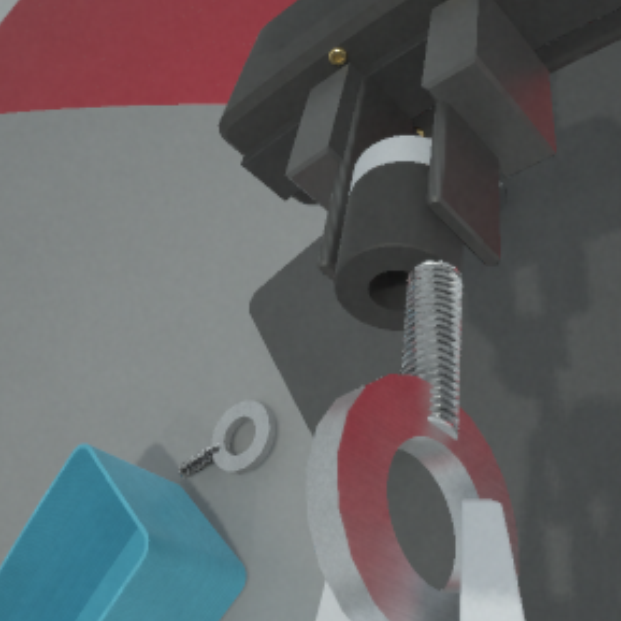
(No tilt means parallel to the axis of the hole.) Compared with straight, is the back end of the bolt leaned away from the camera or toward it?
Away from the camera
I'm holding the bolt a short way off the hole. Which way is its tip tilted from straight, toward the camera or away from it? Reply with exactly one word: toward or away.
toward
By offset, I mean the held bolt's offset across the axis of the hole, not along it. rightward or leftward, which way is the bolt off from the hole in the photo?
rightward
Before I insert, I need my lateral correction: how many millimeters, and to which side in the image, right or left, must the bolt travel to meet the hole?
6.7 mm, left
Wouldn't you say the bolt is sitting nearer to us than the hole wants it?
Yes
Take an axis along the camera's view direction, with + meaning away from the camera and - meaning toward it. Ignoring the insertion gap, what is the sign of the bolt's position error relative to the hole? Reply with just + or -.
-
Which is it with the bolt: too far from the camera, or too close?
Too close to the camera, 5.0 mm.
